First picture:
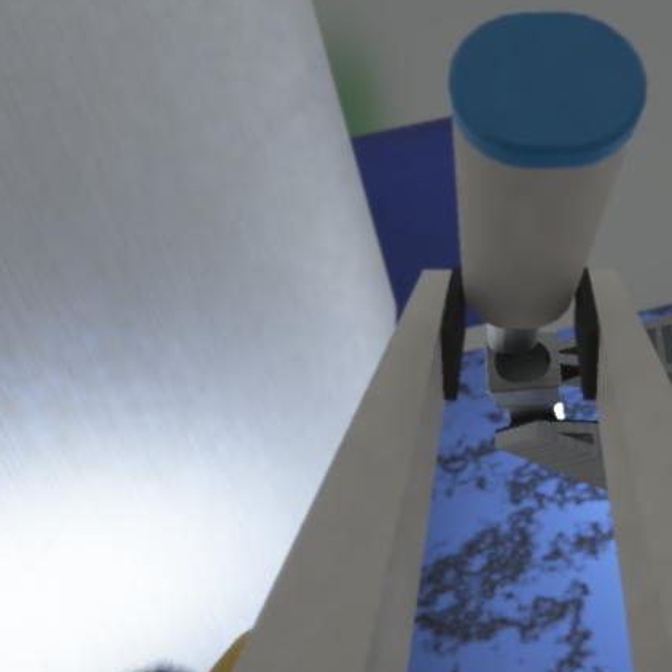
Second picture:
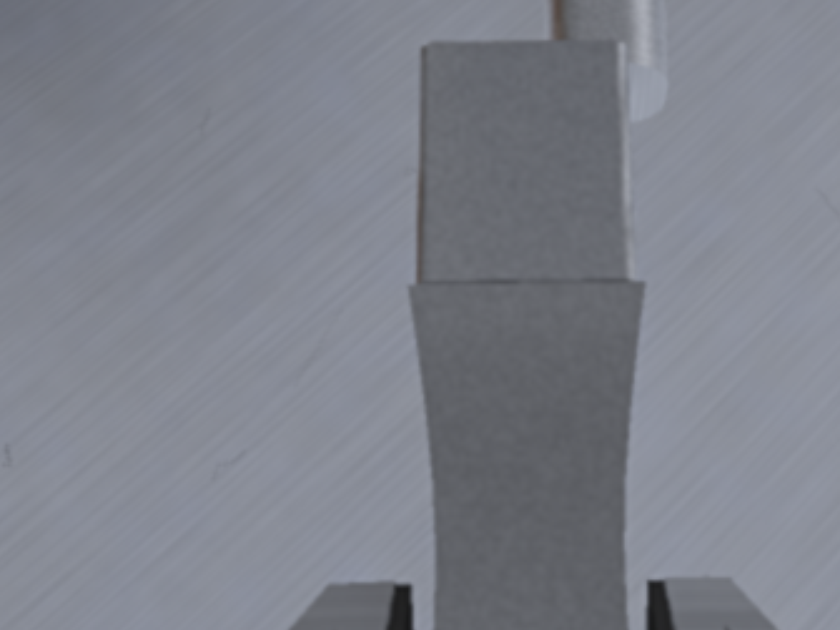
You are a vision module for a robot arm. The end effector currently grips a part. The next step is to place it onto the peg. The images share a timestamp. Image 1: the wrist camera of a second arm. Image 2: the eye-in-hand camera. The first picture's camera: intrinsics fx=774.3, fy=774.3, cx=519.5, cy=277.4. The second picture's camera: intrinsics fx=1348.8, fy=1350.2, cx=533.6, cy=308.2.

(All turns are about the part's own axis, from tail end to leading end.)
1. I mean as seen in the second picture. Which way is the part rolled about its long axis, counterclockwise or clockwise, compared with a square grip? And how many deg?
0°
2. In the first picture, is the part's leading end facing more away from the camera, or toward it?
toward
